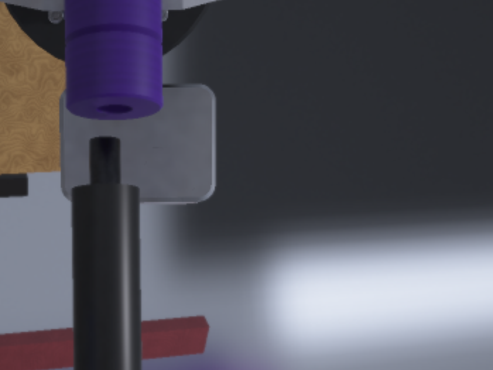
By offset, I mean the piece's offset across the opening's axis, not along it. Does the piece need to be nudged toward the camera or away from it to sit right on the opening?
Toward it

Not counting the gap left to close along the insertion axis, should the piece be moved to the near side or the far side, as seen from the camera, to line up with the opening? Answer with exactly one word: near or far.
near

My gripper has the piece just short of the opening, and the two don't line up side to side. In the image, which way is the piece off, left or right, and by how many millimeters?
Left, 2 mm

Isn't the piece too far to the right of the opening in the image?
No
